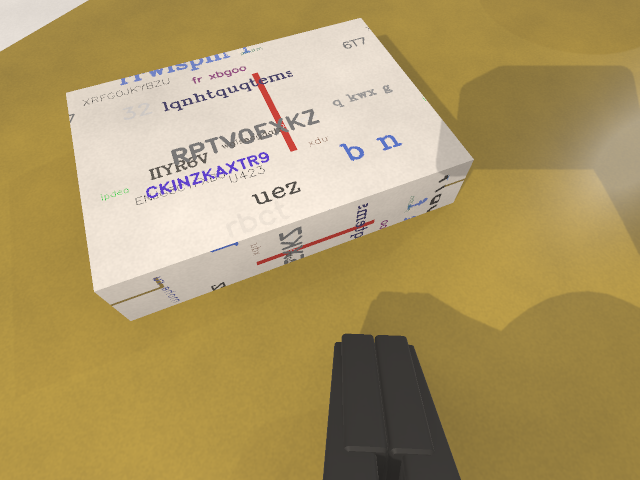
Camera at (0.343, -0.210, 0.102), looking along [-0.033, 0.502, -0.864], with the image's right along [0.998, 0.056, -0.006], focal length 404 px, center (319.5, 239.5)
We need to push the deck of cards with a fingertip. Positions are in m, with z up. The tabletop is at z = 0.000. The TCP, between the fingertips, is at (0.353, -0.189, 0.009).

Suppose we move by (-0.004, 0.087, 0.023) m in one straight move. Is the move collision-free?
No

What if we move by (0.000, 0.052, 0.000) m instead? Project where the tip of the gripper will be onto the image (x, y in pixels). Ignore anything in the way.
(369, 183)
